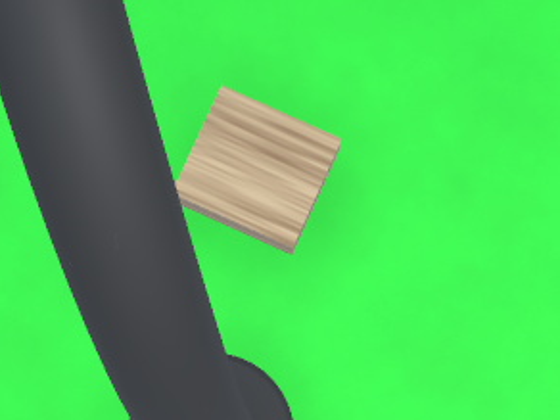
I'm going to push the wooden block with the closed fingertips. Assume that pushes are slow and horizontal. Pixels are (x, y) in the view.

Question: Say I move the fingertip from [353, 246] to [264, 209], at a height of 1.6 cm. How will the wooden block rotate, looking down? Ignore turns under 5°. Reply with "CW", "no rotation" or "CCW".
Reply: CW
